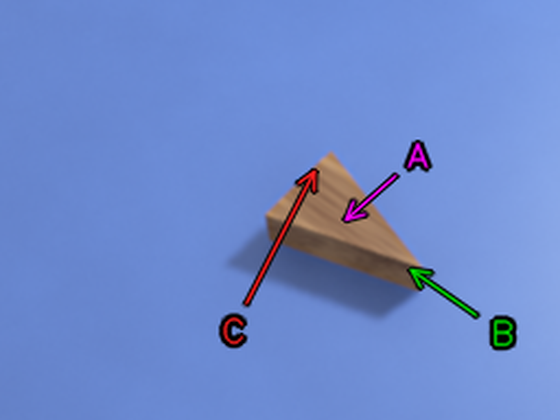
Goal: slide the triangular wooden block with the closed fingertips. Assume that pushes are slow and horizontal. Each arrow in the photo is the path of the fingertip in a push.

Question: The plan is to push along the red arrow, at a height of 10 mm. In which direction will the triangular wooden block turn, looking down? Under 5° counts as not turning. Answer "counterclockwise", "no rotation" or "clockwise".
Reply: clockwise

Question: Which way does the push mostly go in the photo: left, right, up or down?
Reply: up
